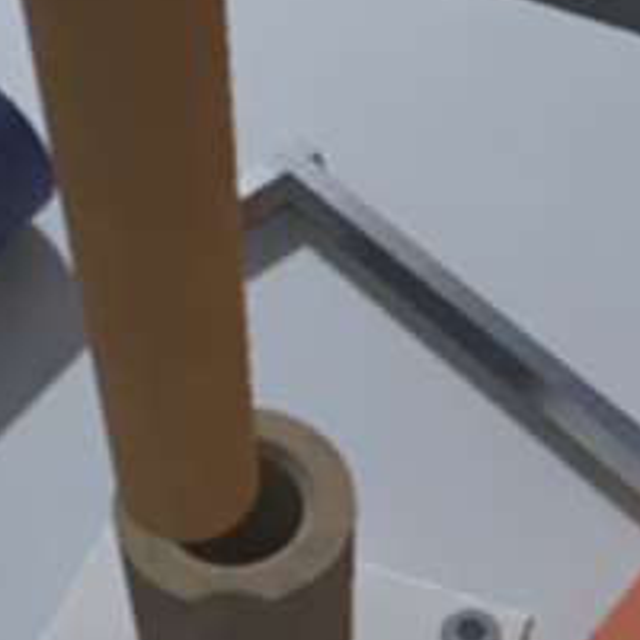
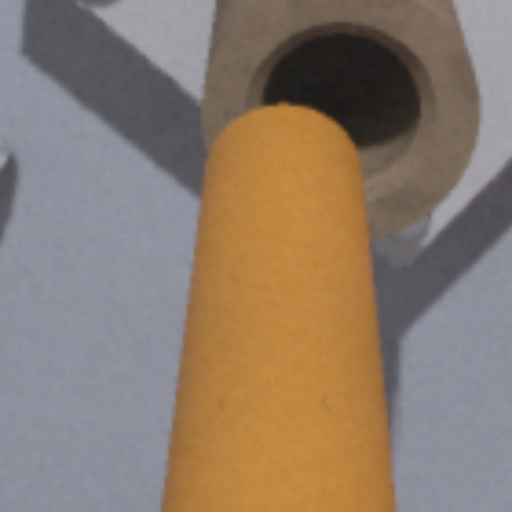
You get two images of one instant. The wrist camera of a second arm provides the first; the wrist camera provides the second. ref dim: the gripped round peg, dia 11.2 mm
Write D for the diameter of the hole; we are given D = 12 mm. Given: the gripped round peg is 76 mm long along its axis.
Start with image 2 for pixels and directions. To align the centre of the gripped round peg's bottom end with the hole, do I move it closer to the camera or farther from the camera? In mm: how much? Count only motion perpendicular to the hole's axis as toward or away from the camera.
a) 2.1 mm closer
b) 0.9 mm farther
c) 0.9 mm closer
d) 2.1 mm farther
a

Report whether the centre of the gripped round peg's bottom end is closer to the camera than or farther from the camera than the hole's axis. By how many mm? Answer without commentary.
farther, 2.1 mm

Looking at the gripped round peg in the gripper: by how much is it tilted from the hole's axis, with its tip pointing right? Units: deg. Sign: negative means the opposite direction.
0

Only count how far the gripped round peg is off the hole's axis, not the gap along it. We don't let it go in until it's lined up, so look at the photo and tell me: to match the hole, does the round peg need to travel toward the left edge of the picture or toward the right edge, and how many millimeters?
Toward the right edge, 4.3 mm

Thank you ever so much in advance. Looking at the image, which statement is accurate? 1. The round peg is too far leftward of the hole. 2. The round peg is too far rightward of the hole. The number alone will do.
1

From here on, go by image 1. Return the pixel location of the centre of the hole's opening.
(233, 501)

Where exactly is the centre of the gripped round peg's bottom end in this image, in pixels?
(187, 483)

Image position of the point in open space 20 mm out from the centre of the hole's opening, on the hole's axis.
(219, 341)

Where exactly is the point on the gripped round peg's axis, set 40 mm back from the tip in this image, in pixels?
(132, 64)

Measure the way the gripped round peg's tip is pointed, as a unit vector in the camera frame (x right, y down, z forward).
[0.02, 0.51, 0.86]

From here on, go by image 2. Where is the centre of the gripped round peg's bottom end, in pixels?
(283, 180)

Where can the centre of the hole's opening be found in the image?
(340, 115)

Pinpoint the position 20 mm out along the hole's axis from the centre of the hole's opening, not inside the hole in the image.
(348, 217)

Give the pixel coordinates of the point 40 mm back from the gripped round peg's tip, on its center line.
(279, 465)

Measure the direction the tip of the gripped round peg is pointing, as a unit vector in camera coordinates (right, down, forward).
[0.00, -0.36, 0.93]

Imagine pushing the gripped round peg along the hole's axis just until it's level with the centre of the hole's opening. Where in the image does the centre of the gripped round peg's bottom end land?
(283, 144)

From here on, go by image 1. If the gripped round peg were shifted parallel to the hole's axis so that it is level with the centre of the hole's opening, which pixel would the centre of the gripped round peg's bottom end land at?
(194, 536)
